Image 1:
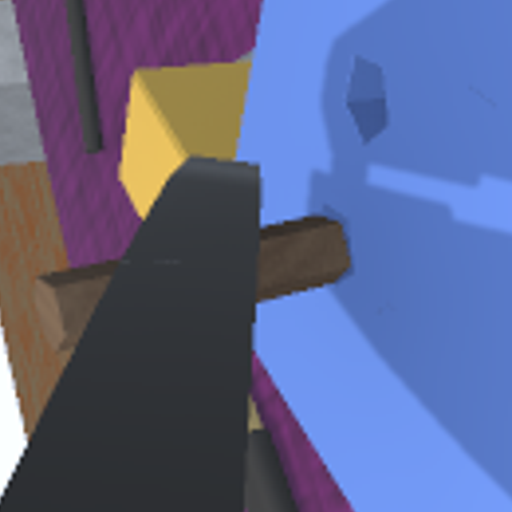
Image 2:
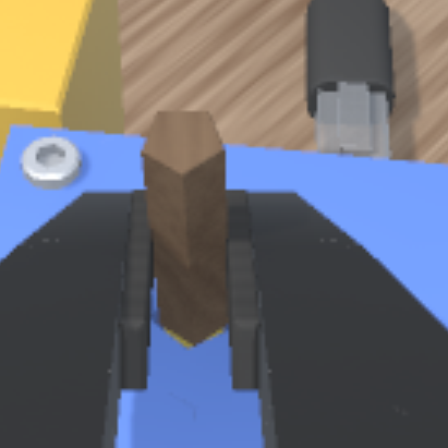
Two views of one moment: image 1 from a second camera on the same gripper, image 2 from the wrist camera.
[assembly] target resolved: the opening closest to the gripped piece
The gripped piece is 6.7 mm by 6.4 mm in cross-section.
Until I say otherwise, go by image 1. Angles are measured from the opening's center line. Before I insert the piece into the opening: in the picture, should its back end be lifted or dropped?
Lifted
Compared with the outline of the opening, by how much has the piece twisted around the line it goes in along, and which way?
Anticlockwise, 7°.
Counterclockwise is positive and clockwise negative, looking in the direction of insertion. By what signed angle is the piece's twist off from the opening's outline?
+7°
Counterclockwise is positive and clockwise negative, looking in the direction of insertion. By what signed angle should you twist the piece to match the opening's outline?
-7°
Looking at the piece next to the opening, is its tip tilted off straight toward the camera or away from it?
Its tip is tilted off away from the camera.
